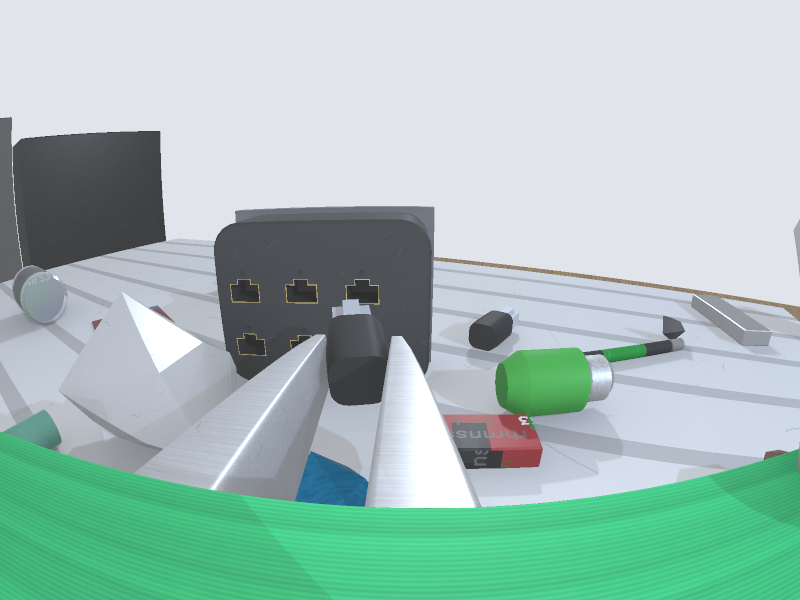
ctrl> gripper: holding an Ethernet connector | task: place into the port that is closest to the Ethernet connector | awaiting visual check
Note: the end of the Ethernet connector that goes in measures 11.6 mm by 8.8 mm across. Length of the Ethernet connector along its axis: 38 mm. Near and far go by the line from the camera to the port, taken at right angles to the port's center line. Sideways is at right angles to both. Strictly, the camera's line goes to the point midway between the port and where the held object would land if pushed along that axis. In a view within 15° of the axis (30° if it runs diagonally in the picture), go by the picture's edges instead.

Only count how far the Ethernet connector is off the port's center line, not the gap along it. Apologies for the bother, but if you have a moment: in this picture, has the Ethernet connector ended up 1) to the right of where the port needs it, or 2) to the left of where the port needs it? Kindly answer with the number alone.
2
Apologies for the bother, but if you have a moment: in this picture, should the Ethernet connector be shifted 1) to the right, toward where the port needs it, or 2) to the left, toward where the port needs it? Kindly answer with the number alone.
1
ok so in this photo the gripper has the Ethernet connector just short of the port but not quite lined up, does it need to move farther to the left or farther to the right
farther to the right
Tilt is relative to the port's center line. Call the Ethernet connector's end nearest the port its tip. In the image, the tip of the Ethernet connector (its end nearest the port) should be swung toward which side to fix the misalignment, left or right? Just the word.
right
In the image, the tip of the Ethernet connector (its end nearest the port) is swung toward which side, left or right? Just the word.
left
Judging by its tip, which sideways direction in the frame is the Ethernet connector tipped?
Left
